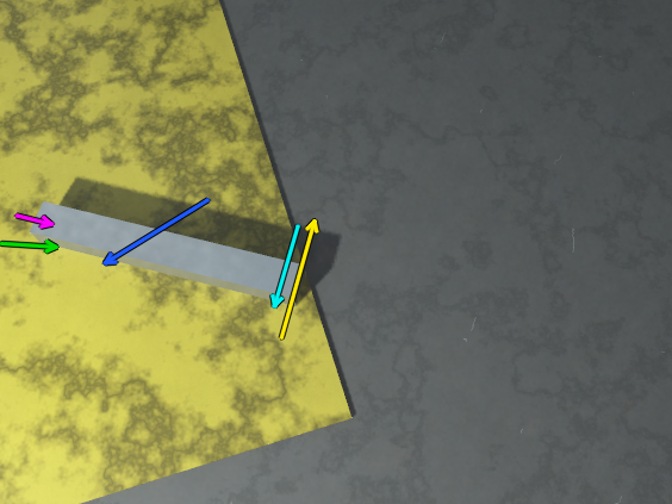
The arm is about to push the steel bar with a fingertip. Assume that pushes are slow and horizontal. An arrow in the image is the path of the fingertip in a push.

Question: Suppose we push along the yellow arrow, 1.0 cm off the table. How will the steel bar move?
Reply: It slides, and turns counterclockwise by about 30° (seen from above).
